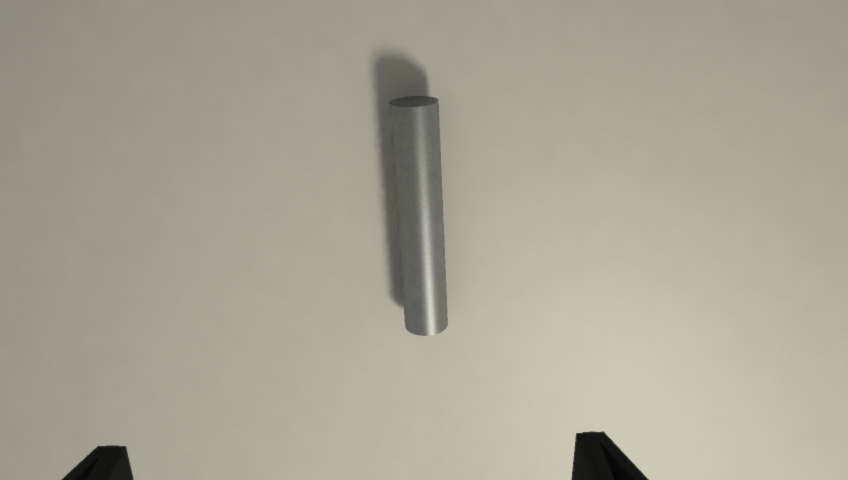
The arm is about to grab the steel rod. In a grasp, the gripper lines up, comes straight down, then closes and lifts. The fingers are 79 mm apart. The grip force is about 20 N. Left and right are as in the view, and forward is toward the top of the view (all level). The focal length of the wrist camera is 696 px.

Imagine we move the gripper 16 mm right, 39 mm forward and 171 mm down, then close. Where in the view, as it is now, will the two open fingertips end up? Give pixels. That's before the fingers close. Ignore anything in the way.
(314, 74) and (520, 71)

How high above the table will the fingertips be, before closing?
9 mm

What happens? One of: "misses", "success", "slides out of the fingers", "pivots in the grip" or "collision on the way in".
misses
